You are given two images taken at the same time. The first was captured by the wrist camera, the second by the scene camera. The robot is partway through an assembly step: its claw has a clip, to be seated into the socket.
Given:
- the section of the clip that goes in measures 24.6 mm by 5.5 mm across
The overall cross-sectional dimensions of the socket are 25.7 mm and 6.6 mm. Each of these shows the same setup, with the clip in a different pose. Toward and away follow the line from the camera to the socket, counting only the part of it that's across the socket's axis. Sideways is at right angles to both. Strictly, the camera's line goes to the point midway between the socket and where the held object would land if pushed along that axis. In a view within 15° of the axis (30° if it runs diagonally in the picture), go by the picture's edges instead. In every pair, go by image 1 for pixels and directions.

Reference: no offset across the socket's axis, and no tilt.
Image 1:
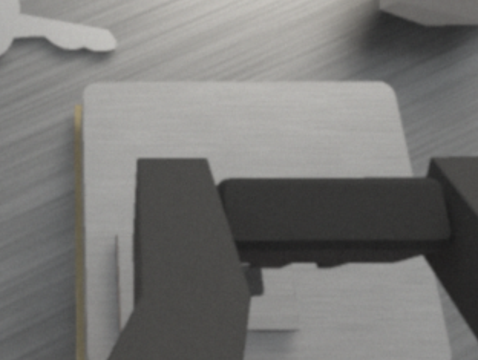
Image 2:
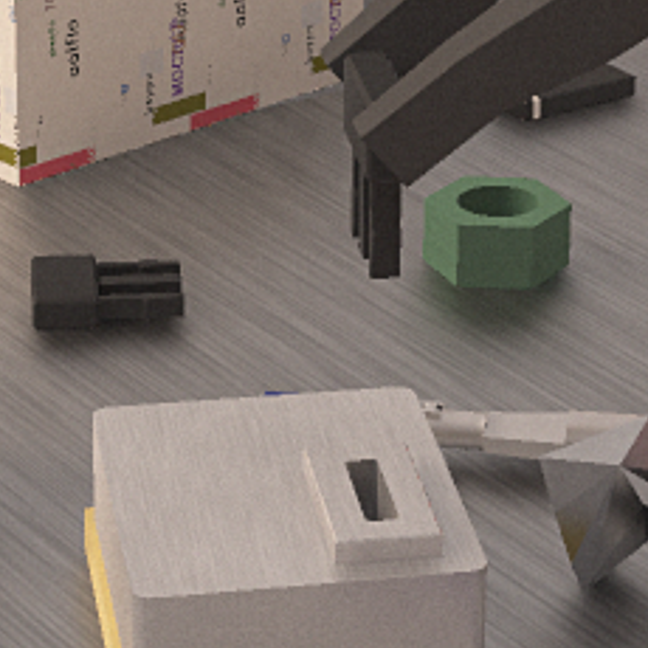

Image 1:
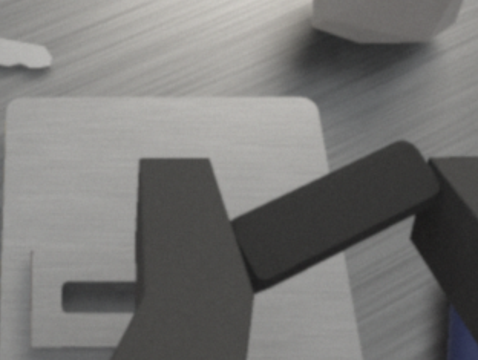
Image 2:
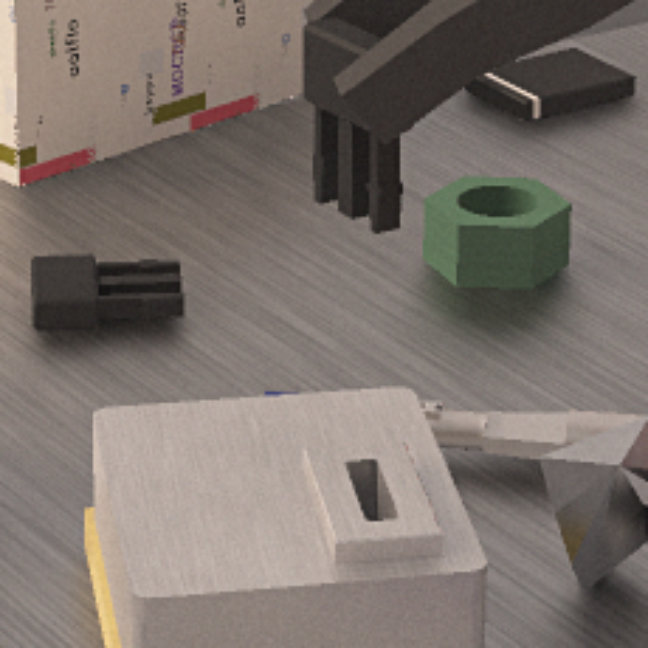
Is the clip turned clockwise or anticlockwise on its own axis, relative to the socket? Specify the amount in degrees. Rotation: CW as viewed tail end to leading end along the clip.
anticlockwise, 24 deg
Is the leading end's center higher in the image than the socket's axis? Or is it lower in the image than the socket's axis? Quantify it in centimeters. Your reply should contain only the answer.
higher, 0.1 cm
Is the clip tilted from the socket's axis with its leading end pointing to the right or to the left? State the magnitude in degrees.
left, 3 deg
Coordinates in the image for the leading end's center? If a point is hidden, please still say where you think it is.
(252, 257)

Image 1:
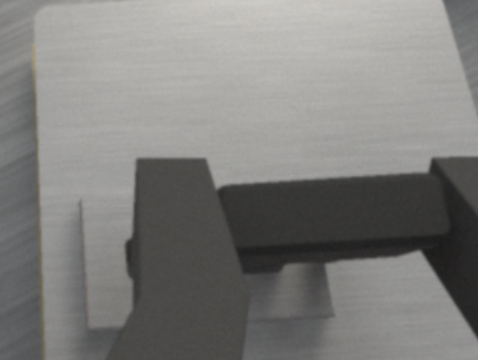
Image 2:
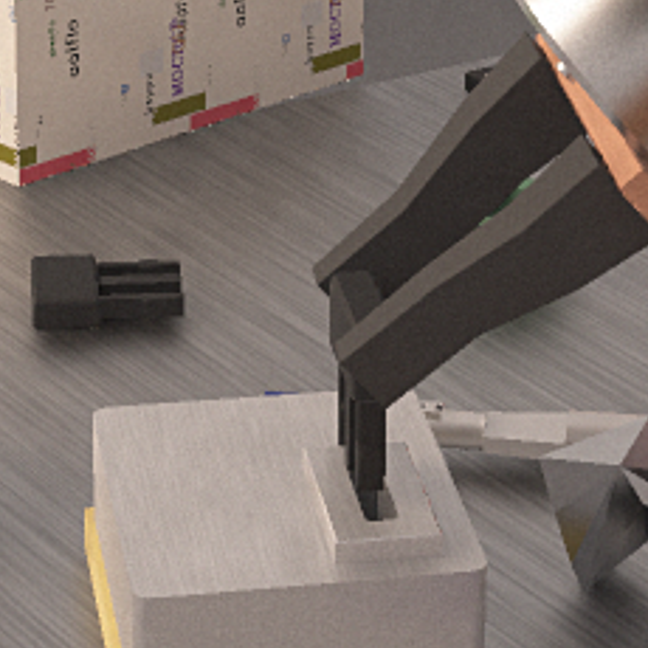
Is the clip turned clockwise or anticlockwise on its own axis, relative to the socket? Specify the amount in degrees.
anticlockwise, 1 deg
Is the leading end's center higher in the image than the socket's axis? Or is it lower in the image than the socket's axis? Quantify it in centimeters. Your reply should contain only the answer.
higher, 0.1 cm
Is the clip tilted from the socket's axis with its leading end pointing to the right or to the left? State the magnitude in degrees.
0 deg
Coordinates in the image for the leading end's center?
(265, 249)

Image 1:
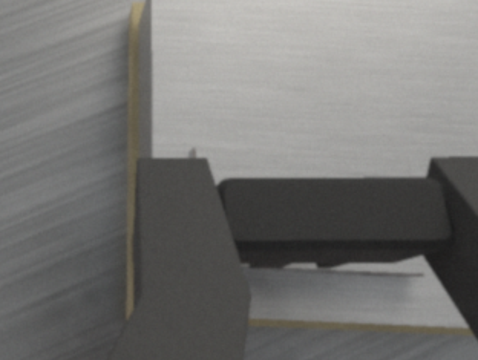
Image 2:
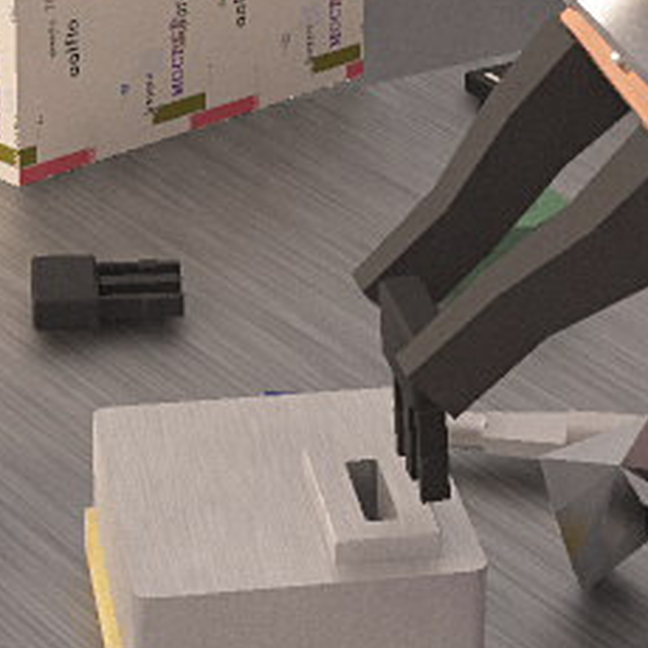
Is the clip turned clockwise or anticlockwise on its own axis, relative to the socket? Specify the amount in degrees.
anticlockwise, 3 deg
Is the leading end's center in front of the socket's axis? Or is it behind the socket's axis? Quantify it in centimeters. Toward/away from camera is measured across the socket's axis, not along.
in front, 1.3 cm
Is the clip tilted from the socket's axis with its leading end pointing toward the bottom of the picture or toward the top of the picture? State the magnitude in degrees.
down, 4 deg
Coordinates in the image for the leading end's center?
(261, 251)

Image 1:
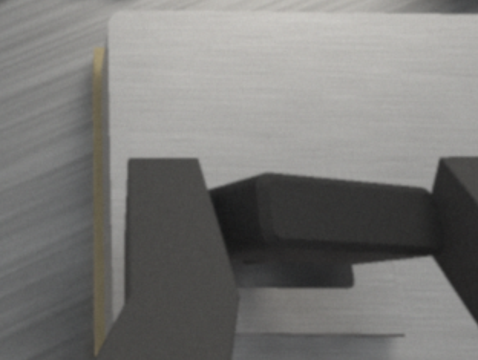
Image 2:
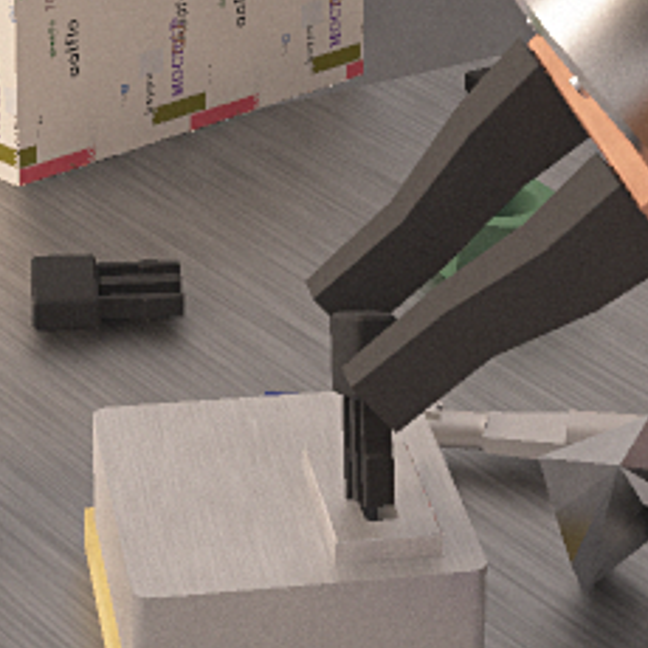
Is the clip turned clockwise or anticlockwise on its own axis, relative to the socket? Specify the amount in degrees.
anticlockwise, 1 deg
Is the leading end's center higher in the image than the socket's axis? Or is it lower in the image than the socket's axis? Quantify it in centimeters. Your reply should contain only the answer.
higher, 0.3 cm
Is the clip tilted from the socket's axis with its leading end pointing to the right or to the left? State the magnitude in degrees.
left, 23 deg
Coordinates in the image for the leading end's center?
(197, 244)

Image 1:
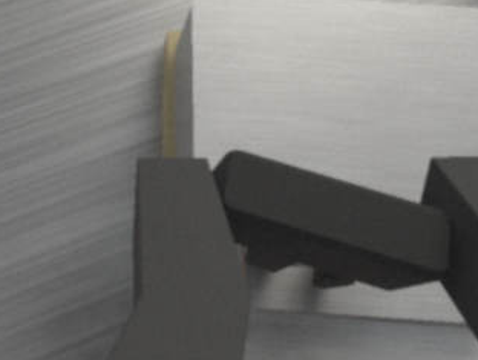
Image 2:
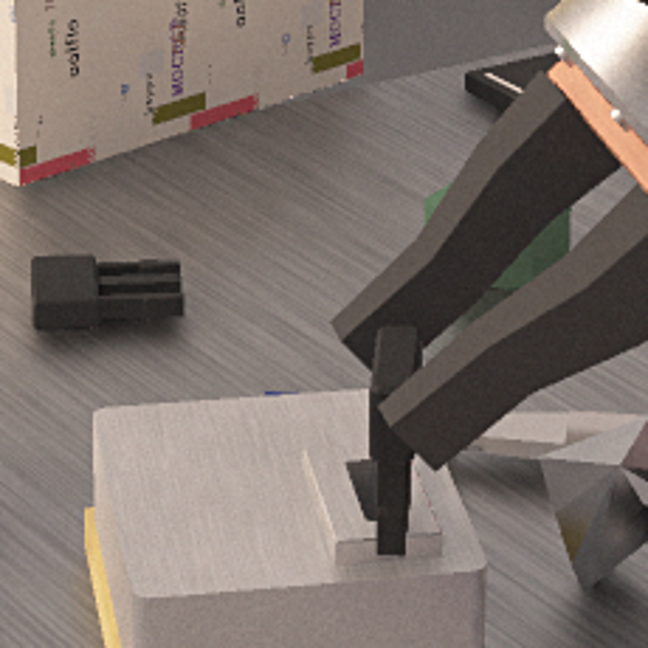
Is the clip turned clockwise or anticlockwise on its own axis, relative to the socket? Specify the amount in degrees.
clockwise, 13 deg
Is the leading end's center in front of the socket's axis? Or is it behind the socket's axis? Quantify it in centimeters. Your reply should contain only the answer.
in front, 1.6 cm
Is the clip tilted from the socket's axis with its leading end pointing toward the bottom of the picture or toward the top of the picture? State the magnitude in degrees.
0 deg
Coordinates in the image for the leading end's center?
(261, 251)
